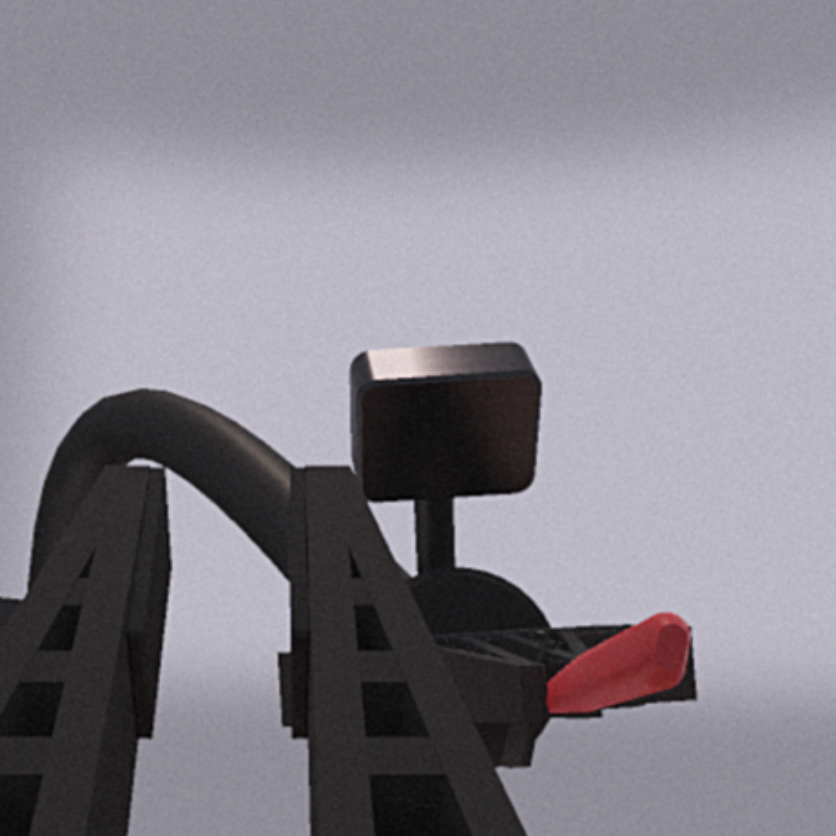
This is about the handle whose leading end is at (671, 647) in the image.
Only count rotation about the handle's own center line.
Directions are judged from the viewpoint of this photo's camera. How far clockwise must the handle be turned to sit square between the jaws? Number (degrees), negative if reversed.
-17
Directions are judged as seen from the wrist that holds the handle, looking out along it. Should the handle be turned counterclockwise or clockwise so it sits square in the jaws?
clockwise
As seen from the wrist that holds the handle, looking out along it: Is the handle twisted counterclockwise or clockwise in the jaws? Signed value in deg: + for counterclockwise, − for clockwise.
17
